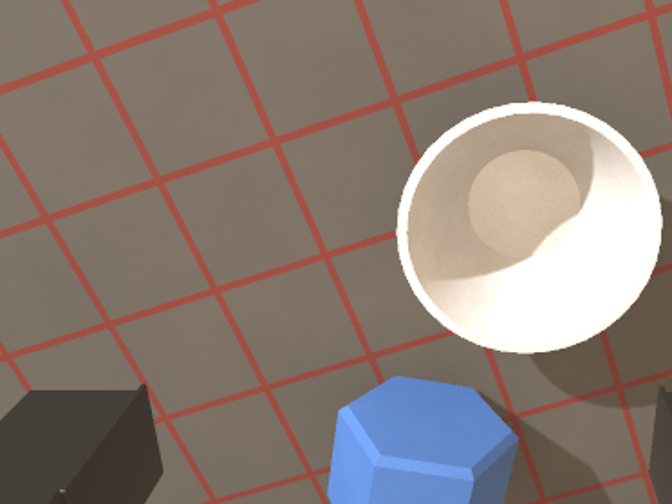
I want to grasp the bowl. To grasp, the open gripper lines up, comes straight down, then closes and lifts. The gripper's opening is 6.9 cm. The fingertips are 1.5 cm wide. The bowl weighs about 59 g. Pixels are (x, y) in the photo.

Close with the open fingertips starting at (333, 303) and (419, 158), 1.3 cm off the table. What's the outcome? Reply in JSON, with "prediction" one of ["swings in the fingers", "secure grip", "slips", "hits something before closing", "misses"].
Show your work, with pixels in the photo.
Way in: a finger hits the bowl at (420, 181).
Answer: {"prediction": "hits something before closing"}
